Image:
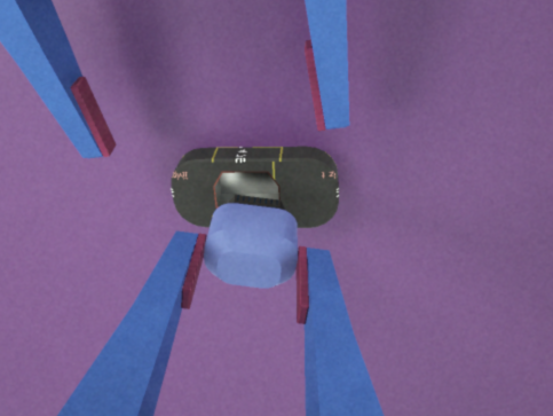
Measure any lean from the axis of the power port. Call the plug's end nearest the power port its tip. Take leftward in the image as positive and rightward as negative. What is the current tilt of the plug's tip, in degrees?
2.1°
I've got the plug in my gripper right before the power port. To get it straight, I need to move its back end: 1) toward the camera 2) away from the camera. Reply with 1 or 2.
2
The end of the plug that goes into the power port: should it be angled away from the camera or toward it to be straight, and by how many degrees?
Toward the camera, 1.7°
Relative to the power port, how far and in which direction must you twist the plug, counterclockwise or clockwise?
Twist it 9.7° counterclockwise.
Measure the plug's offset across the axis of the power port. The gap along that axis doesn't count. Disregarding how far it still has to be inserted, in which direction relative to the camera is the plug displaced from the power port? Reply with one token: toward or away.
away
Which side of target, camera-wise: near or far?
Far.
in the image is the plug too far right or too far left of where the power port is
too far right
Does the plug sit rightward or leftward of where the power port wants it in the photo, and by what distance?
Rightward, 5 mm
